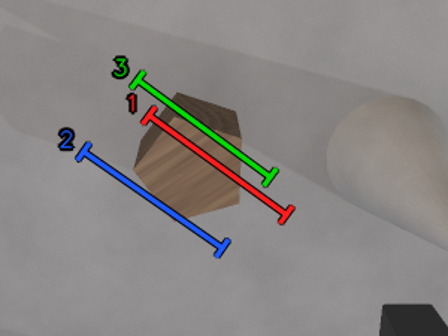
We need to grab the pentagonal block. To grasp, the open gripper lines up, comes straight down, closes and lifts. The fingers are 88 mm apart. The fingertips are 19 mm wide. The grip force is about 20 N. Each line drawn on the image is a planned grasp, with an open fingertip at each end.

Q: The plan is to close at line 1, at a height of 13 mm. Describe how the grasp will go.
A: It's held firmly, and lifts cleanly.
